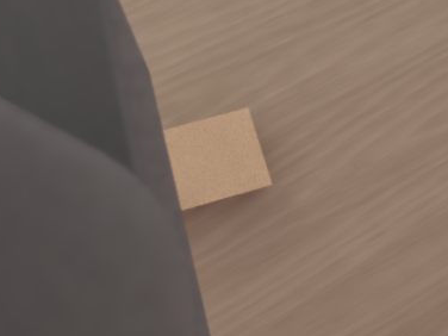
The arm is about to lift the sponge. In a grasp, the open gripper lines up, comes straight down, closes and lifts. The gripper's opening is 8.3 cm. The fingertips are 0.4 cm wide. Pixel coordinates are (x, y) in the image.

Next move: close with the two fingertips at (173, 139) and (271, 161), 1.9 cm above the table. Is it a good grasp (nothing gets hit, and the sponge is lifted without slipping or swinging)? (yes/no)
no
